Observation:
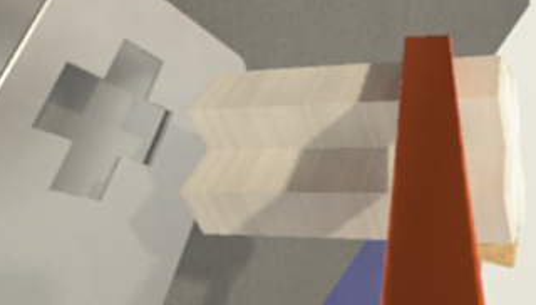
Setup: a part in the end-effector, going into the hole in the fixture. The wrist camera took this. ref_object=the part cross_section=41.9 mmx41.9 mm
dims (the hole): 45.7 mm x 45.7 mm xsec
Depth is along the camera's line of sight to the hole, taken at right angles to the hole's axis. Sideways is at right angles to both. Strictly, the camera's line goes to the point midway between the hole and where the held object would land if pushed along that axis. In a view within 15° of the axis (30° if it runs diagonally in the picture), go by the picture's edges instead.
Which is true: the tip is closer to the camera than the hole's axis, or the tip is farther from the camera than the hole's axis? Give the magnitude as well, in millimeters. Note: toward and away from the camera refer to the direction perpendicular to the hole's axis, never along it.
1.4 mm farther
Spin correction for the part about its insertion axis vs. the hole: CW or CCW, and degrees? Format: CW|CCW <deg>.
CCW 31
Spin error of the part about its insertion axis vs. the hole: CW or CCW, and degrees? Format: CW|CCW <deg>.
CW 31
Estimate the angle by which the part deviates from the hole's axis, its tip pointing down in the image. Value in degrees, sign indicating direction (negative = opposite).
+10
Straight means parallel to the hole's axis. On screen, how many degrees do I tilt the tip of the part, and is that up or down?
10°, up
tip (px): (228, 150)
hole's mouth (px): (112, 118)
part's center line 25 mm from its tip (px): (310, 149)
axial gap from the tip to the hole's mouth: 42.7 mm
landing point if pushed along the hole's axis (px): (113, 127)
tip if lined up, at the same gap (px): (228, 140)
